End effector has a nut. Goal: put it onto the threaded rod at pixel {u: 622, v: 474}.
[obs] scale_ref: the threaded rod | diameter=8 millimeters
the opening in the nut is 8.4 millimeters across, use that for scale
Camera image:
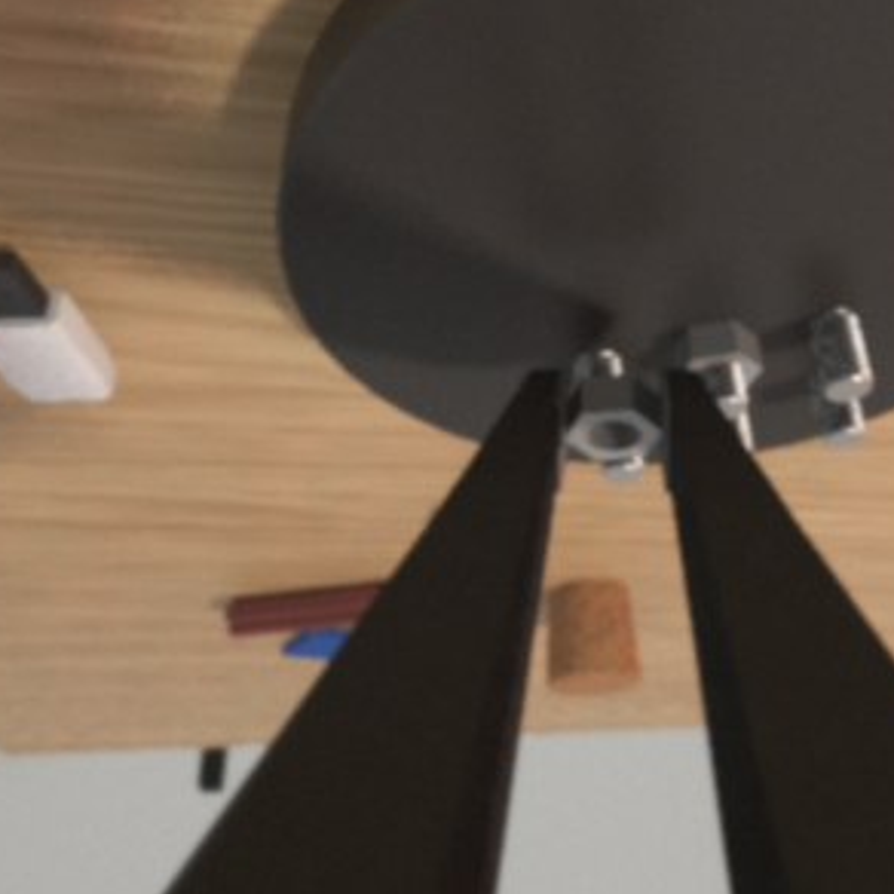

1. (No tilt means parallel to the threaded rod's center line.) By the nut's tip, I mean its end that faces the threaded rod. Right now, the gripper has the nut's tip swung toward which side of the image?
Right
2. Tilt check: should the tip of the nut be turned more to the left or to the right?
left
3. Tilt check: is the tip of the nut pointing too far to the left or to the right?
right
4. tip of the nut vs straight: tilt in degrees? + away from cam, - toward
+5°
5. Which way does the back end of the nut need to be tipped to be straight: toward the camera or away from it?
The back end needs to be tipped away from the camera.
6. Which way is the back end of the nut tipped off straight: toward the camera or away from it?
The back end is tipped toward the camera.
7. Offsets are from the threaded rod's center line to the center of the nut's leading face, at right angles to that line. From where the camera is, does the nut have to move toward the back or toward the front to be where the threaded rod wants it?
back
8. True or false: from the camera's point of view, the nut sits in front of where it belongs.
True
